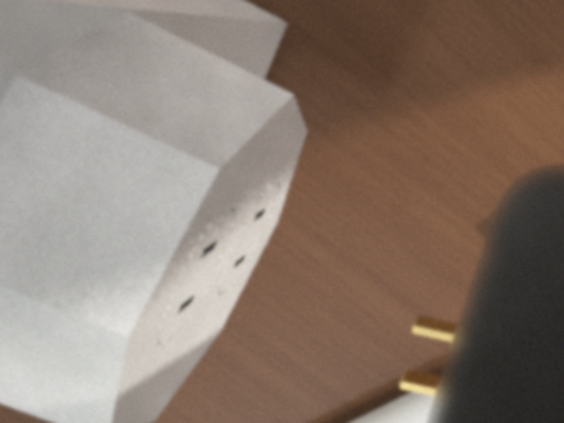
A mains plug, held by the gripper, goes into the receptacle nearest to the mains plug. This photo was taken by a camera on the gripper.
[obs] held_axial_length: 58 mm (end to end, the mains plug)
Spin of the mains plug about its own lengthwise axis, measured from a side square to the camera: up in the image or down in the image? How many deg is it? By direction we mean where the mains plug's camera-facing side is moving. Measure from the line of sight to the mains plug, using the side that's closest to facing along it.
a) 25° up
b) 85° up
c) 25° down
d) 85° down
c

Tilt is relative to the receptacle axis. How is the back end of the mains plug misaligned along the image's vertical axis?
Tilted up

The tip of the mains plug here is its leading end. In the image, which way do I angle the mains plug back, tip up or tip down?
Tip up

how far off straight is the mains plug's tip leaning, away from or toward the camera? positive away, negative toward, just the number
+8°

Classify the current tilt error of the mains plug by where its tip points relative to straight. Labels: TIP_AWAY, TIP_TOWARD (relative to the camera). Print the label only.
TIP_AWAY

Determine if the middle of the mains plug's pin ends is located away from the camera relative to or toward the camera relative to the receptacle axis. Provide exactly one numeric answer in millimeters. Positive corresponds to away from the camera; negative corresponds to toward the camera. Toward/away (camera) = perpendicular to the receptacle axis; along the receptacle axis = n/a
-2.7

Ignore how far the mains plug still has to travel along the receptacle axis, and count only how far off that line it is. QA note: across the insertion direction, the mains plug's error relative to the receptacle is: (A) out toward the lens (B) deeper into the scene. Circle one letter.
A

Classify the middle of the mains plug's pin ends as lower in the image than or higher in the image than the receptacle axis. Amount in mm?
higher, 2.9 mm

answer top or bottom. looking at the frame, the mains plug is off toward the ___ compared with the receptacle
top

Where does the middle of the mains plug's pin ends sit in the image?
(408, 351)

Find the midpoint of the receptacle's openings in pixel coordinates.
(197, 276)

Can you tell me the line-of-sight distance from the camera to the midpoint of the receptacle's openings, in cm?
16.7 cm

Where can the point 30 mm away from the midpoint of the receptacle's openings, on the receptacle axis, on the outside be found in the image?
(342, 338)

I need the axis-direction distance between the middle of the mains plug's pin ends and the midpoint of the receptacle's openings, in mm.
42.9 mm

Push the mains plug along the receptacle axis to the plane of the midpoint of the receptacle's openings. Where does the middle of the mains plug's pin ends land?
(202, 261)

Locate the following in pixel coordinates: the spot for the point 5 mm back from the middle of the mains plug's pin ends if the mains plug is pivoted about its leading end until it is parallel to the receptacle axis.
(430, 360)

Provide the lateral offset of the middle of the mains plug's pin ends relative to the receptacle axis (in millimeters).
4.0 mm
